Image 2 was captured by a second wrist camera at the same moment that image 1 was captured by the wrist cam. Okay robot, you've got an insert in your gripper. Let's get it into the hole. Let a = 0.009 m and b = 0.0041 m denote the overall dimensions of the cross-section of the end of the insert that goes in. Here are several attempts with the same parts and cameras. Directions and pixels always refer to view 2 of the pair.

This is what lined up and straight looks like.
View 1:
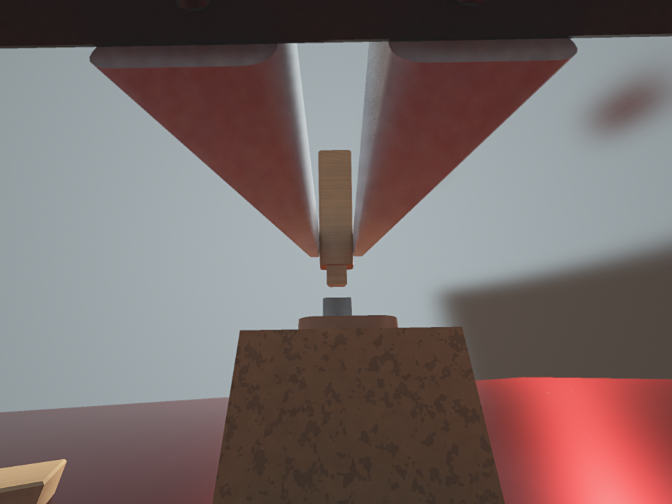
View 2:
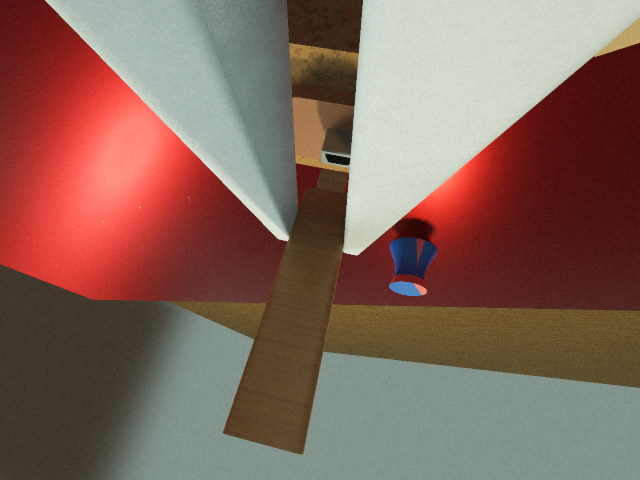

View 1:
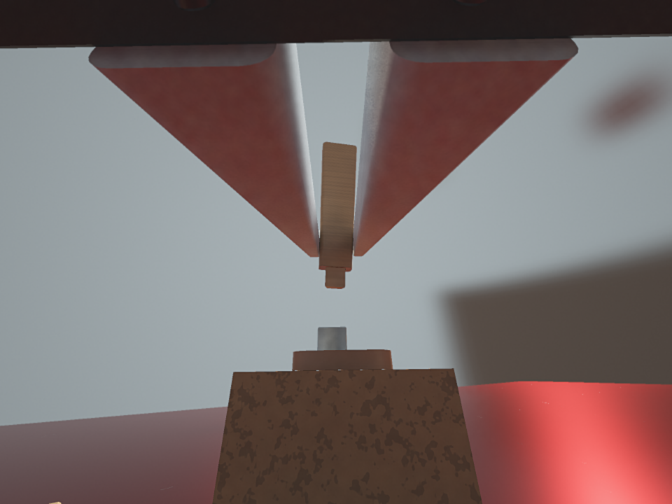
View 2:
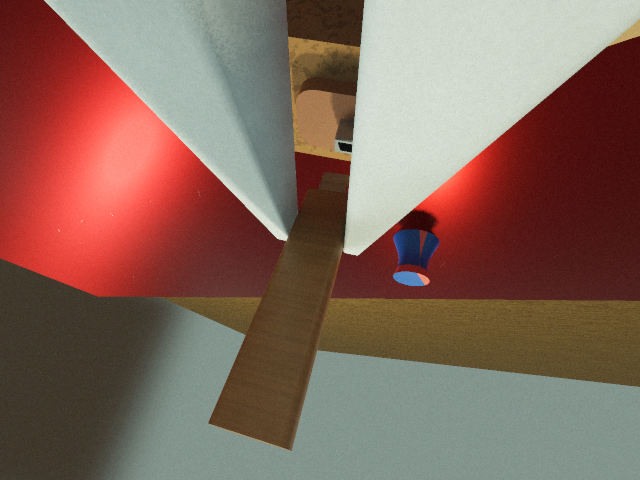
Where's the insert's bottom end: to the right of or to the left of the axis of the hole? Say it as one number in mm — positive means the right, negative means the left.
-1.7
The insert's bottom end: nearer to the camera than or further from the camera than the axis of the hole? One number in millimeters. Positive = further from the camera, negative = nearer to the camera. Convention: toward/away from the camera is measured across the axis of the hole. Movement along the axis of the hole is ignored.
-3.9
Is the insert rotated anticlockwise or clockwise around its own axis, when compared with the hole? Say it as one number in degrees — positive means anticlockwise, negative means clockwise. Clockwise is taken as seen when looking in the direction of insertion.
8
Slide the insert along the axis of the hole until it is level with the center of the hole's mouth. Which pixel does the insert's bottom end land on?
(347, 139)

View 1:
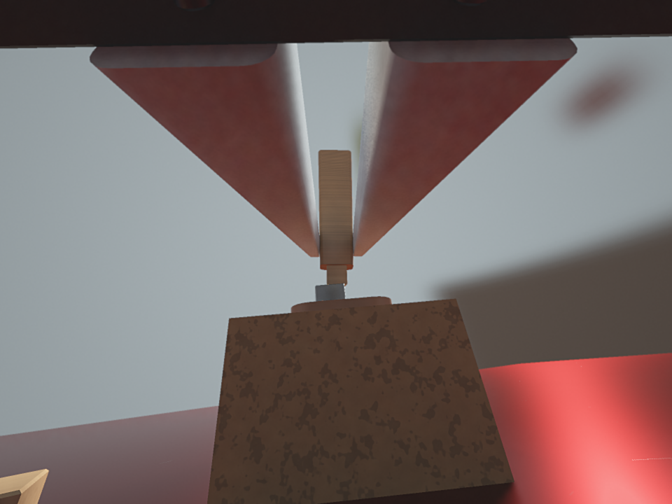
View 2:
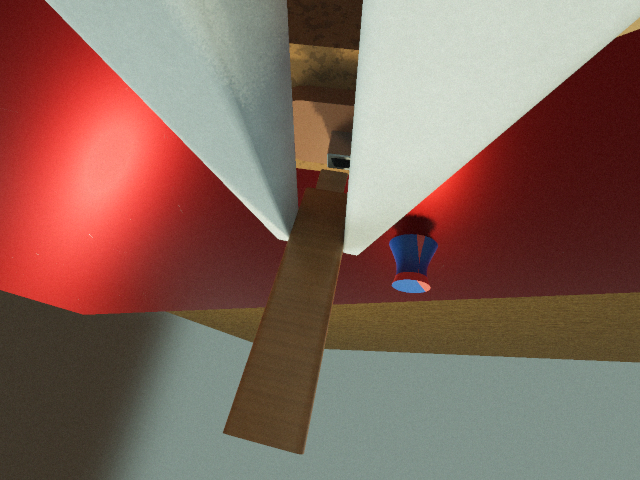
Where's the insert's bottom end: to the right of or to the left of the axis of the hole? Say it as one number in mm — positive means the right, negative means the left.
-2.8
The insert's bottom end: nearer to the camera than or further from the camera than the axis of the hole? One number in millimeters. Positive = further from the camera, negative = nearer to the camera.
4.4
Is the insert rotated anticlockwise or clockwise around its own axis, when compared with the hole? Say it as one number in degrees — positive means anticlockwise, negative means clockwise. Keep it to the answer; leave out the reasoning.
3
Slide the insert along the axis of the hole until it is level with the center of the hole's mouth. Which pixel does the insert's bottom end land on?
(335, 170)
